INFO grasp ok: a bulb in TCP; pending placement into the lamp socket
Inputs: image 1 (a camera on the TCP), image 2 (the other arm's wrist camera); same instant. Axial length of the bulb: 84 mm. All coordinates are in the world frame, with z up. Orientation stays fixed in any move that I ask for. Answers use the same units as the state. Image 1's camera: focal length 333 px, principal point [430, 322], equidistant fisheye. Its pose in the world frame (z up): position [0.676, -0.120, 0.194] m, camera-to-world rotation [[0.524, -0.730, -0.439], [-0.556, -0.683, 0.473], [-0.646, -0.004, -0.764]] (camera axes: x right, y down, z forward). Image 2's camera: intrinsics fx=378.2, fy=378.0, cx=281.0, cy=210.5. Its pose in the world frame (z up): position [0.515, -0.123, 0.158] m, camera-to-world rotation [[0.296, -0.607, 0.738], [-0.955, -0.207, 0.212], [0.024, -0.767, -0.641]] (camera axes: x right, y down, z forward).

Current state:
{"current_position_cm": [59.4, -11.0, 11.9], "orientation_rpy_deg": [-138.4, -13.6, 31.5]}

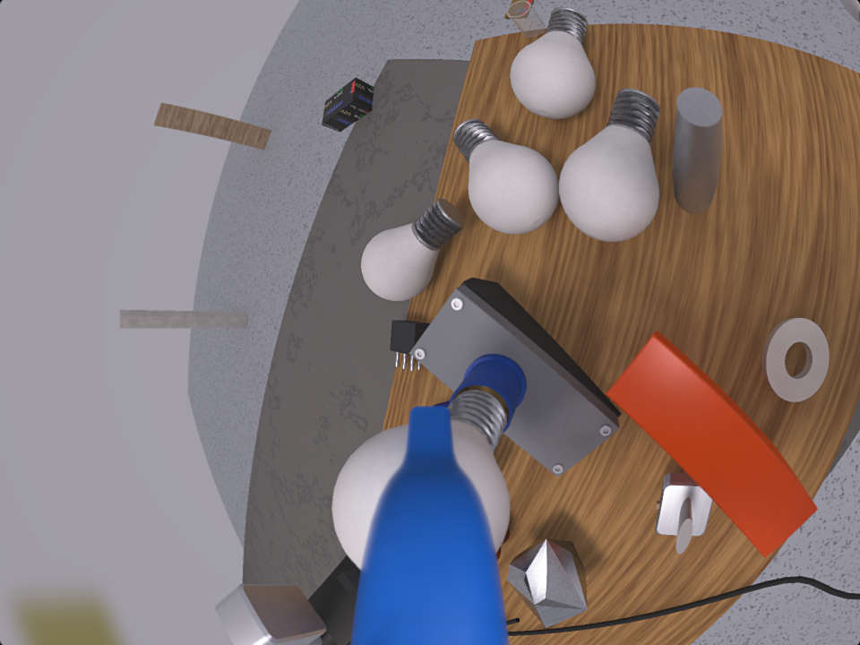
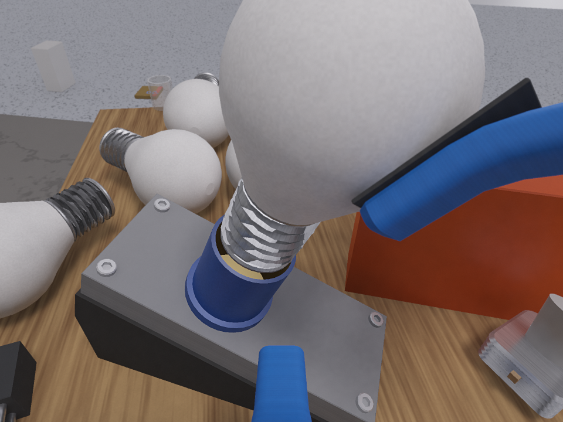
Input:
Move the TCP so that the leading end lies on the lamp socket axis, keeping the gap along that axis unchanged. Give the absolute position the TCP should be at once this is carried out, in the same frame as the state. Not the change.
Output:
[59.4, -11.0, 11.9]
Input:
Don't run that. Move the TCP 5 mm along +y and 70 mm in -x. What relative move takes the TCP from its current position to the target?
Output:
[-7.0, 0.5, 0.0]
